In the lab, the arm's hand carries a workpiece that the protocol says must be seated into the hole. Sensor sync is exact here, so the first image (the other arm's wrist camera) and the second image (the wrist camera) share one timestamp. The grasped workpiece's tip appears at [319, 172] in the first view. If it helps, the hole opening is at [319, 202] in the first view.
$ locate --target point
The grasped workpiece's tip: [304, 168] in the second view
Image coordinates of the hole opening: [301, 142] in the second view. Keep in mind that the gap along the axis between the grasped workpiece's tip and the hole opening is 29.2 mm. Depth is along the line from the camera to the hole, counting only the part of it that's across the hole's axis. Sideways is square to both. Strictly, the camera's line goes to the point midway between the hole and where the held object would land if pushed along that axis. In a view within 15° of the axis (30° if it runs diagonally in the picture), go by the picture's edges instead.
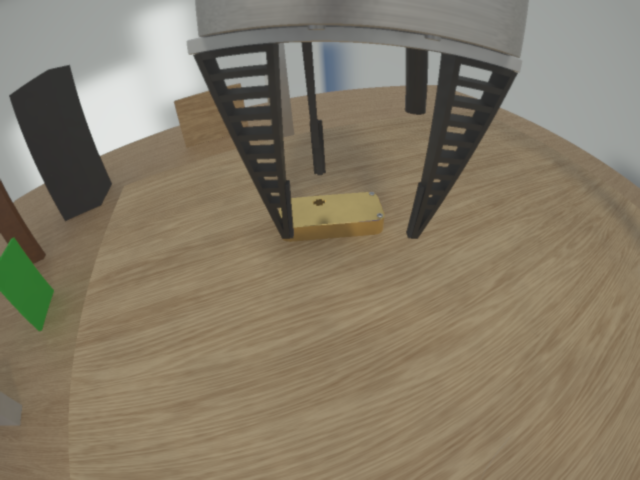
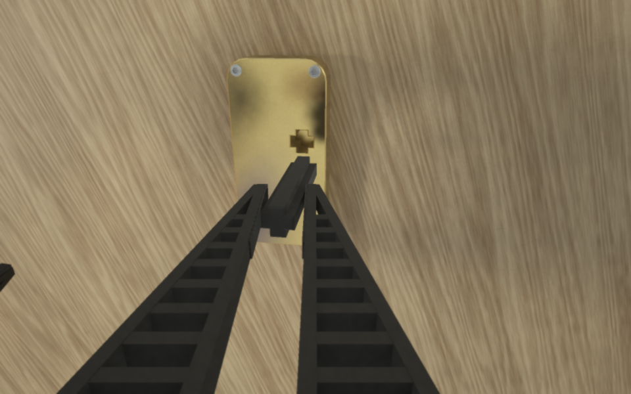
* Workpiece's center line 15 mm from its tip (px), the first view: [318, 158]
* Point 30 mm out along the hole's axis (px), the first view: [316, 175]
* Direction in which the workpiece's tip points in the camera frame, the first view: [0.07, 0.75, 0.66]
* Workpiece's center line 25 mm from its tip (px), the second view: [293, 190]
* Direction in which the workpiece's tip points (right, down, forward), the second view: [0.14, -0.40, 0.91]
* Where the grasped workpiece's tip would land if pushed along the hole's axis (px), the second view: [313, 148]
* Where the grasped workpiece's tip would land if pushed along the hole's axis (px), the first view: [321, 198]

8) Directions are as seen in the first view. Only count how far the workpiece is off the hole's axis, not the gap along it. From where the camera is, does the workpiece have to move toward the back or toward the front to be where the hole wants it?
front
